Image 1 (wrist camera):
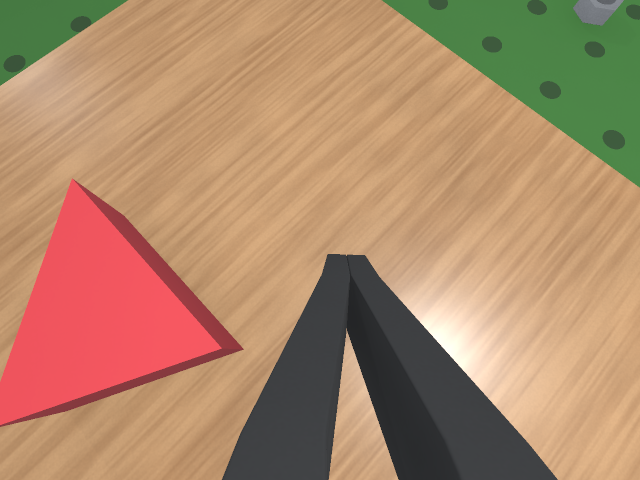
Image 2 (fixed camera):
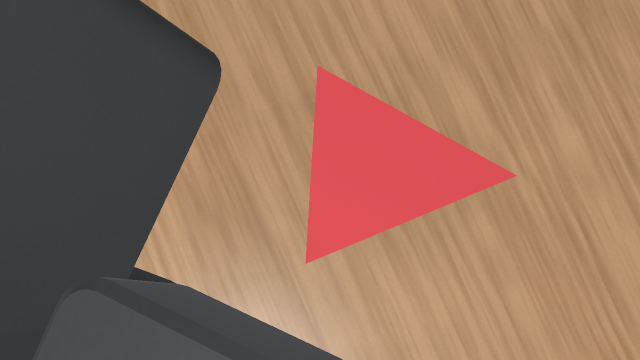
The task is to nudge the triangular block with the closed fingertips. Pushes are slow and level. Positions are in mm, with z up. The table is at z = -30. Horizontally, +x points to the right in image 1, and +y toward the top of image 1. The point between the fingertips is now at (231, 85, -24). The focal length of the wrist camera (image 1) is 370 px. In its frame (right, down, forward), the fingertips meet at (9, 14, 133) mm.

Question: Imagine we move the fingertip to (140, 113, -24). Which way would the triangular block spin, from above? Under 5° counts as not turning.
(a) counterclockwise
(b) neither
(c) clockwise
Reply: a

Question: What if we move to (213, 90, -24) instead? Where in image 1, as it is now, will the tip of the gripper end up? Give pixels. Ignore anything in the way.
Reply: (293, 264)

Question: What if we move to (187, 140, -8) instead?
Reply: (222, 120)
